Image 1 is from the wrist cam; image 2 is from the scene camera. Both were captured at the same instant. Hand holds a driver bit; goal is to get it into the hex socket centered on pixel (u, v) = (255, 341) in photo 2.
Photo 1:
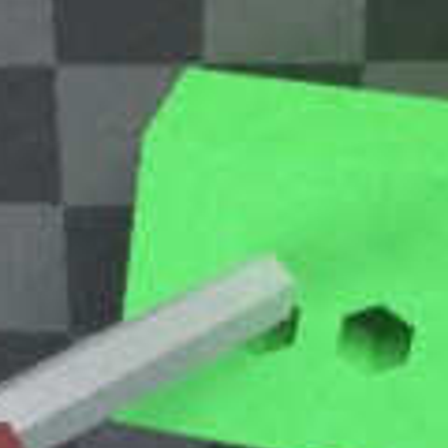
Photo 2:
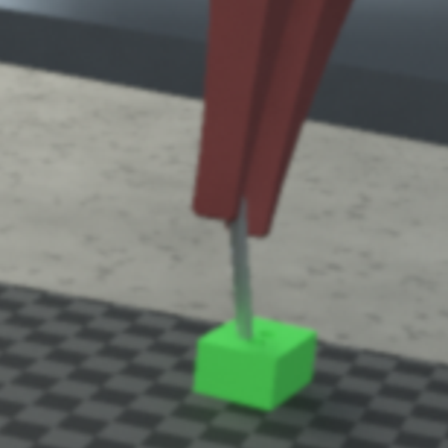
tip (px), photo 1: [269, 285]
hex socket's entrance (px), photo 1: [261, 321]
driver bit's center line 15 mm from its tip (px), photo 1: [147, 351]
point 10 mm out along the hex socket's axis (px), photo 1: [239, 375]
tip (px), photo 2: [245, 334]
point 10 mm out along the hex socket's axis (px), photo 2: [258, 310]
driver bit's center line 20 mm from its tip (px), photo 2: [241, 287]
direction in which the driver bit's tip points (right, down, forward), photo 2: [0.10, 0.72, 0.69]
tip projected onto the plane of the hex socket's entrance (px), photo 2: [244, 338]
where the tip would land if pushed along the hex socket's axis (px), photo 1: [272, 279]
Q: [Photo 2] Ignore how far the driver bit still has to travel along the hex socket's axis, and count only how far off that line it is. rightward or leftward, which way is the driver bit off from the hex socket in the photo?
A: leftward
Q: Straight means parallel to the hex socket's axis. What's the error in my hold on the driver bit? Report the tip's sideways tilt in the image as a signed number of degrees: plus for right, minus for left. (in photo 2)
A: 7°
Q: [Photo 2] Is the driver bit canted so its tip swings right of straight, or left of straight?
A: Right
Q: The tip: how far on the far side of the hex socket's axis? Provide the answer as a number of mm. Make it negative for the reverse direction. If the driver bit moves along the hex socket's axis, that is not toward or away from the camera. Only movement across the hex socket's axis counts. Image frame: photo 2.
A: 1.7
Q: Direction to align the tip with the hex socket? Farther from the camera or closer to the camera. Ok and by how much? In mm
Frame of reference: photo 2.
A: 1.7 mm closer
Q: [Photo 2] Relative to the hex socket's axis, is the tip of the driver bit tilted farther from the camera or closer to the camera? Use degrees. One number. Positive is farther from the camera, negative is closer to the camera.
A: 26
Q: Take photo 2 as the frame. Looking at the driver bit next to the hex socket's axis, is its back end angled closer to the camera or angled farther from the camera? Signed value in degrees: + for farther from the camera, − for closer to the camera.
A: -26
